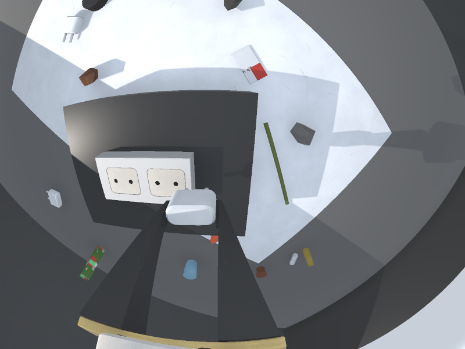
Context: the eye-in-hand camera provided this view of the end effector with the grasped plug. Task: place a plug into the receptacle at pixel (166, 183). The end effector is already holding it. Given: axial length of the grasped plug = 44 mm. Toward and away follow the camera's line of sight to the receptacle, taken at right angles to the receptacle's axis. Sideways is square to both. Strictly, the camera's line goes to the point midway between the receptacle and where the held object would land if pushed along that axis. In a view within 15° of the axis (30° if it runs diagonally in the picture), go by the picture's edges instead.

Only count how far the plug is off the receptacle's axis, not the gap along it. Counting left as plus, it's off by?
-28.9 mm
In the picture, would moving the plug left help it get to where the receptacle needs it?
Yes
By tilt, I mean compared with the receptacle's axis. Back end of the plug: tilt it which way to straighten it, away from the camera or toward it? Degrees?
Away from the camera, 3.3°
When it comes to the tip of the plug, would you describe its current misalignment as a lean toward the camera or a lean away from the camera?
Away
